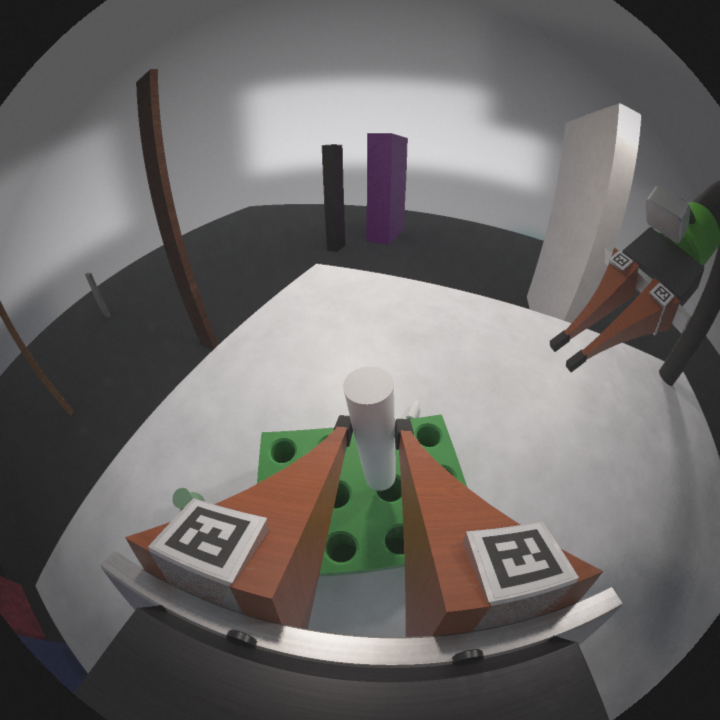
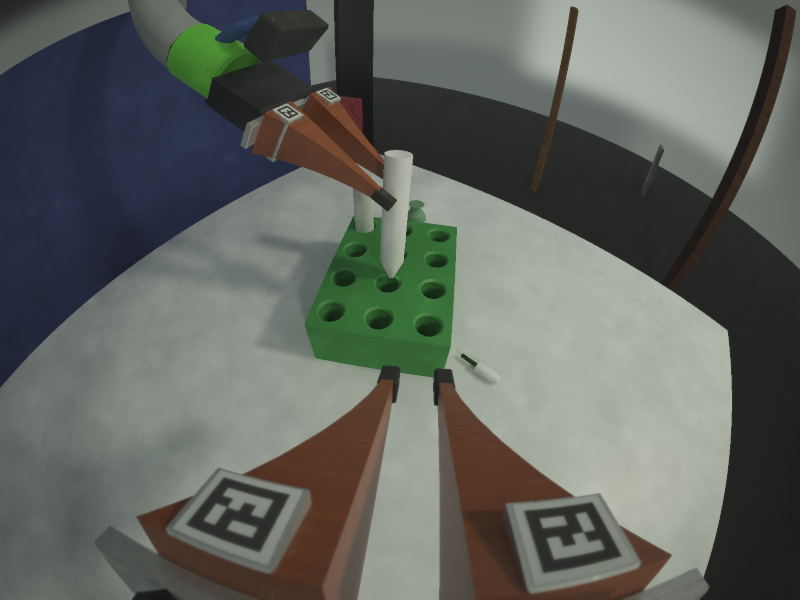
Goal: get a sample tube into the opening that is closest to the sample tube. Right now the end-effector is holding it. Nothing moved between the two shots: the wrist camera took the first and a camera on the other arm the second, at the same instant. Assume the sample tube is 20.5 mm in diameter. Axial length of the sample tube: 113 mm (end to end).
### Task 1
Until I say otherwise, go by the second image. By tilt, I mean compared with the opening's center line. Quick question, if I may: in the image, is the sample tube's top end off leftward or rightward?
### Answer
It is off 2.0° rightward.
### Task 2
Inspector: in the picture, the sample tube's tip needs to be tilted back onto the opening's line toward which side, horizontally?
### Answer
Right
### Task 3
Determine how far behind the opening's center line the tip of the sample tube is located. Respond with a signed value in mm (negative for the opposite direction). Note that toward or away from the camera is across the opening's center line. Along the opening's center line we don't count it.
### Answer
6.3
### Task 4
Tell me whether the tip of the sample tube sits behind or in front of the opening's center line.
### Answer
Behind
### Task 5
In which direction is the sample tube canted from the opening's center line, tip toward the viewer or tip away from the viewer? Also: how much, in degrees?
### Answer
5.5° toward
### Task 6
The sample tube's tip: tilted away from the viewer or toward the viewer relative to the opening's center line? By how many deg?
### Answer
5.5° toward
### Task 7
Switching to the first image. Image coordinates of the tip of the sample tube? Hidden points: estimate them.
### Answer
(381,486)
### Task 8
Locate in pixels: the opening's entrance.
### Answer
(390,487)
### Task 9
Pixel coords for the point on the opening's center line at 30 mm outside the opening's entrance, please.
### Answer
(394,472)
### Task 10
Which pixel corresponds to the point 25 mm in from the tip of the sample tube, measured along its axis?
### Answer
(379,473)
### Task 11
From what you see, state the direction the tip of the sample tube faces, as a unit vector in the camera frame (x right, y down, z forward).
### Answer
[0.11, 0.73, 0.67]
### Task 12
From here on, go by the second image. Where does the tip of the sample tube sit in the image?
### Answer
(390,276)
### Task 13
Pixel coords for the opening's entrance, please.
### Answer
(387,282)
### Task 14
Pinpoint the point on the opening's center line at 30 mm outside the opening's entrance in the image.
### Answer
(387,257)
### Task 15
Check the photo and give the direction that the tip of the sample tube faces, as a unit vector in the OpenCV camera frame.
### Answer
[-0.07, 0.74, 0.67]
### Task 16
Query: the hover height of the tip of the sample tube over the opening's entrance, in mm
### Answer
1.7
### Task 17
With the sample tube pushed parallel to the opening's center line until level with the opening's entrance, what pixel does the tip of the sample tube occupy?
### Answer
(390,277)
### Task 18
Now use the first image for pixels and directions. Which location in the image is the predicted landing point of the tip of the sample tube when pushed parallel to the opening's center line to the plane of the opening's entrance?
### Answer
(381,486)
